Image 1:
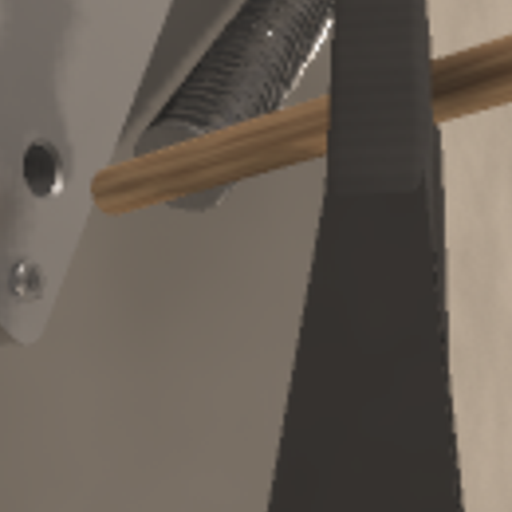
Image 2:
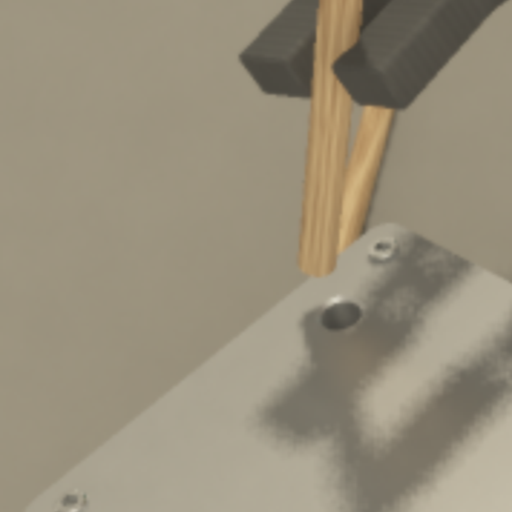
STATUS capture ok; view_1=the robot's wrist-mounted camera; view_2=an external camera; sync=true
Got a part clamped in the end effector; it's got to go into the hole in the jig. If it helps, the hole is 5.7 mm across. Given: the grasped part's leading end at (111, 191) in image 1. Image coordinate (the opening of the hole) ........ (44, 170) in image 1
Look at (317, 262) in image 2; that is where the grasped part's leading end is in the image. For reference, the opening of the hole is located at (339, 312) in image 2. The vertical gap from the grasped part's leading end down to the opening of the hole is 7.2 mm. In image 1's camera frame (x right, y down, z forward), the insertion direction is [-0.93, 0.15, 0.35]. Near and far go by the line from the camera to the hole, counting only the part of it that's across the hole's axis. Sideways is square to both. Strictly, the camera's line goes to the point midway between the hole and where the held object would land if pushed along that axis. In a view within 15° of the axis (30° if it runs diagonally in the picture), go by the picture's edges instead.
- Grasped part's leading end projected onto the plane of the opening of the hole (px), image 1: (56, 199)
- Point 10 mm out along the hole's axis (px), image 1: (121, 158)
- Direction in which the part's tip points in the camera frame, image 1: [-0.75, 0.24, 0.61]

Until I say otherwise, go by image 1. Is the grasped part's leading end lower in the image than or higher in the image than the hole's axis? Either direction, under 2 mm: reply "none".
Lower

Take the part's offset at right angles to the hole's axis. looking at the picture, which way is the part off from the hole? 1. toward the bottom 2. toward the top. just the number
1
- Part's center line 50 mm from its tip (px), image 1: (480, 77)

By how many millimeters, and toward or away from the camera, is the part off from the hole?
1 mm away from the camera.

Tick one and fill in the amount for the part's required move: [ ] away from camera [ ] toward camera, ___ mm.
Toward camera, 1 mm

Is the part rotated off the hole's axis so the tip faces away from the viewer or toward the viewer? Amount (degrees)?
Away, 18 degrees

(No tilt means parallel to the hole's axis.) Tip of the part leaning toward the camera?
No
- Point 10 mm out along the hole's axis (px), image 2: (321, 263)
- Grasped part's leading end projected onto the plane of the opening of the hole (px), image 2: (330, 297)
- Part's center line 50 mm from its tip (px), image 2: (339, 16)
